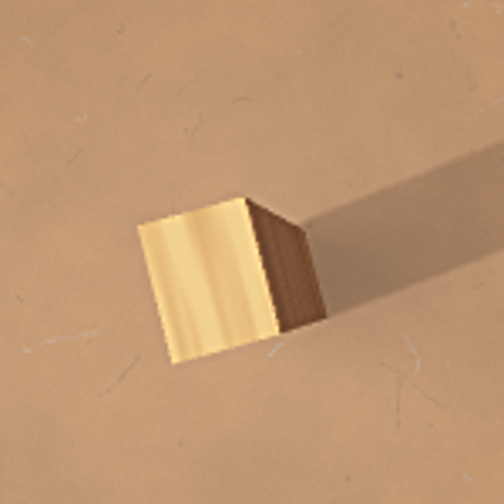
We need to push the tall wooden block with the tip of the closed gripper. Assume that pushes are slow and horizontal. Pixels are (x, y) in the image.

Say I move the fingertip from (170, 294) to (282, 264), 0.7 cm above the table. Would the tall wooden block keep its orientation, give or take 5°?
No
